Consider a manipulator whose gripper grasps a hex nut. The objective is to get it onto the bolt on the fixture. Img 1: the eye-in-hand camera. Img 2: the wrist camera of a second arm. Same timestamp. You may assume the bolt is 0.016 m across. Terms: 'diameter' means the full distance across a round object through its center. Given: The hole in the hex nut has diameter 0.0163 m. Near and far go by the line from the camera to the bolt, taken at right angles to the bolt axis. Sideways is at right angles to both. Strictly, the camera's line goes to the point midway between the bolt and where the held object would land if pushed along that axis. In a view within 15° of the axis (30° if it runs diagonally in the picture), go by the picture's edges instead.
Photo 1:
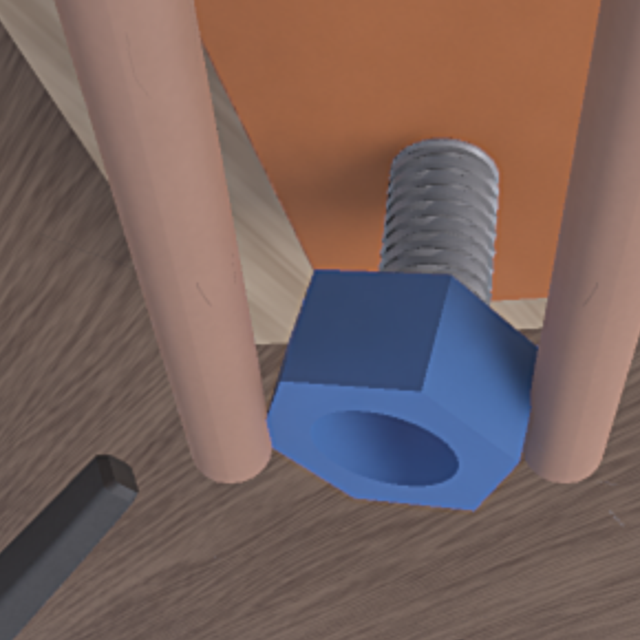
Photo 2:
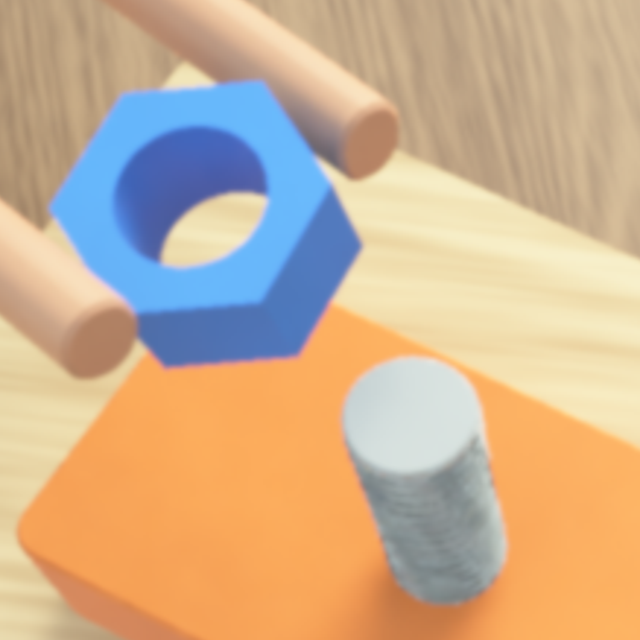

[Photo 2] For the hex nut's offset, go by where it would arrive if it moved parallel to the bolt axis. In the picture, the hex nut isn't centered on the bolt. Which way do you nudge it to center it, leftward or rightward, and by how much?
Rightward, 12.7 mm
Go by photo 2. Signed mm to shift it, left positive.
-12.7 mm
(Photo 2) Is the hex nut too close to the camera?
No.
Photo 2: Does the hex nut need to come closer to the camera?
Yes.
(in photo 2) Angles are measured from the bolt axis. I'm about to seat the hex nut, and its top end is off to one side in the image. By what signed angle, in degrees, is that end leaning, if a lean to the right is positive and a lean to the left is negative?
-7°
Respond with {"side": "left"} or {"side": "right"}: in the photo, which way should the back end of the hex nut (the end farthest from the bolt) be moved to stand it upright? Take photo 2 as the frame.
{"side": "right"}
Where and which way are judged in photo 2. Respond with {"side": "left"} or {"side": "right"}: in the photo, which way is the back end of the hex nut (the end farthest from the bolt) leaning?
{"side": "left"}
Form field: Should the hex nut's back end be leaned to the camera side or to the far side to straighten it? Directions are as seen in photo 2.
The back end should be leaned 5° to the far side.
